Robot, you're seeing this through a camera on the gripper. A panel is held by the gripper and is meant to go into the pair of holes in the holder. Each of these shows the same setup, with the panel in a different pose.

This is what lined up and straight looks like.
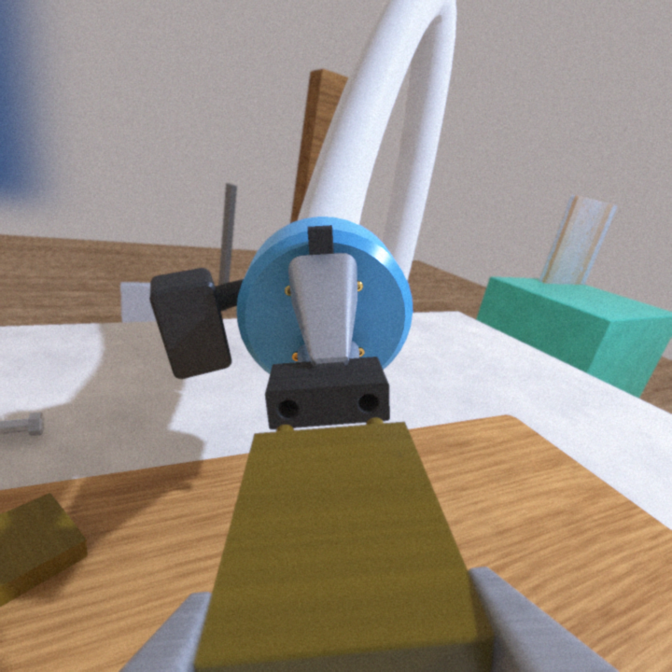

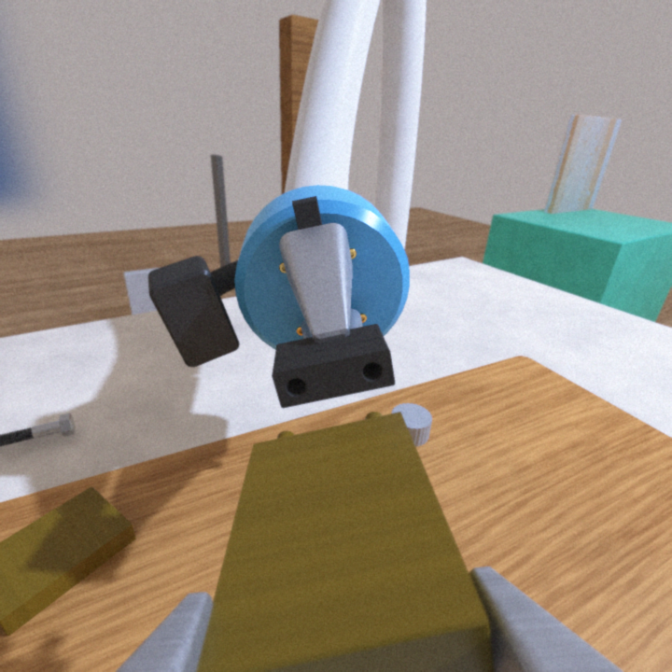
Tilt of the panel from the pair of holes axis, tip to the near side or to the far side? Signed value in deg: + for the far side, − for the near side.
5

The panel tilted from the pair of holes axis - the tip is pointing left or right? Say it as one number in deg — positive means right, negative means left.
1

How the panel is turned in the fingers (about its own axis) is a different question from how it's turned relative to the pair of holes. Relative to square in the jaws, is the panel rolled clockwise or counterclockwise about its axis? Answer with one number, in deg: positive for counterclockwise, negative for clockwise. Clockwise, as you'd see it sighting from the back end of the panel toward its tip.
9

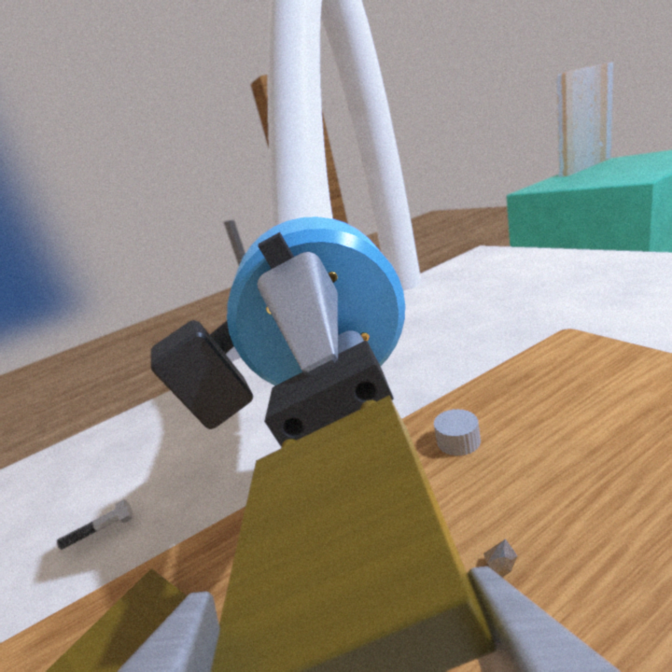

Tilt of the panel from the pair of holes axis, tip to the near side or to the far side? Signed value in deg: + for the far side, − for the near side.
0

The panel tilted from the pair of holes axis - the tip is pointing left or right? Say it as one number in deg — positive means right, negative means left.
0

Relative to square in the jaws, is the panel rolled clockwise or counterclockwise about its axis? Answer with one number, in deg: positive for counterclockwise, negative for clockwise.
24
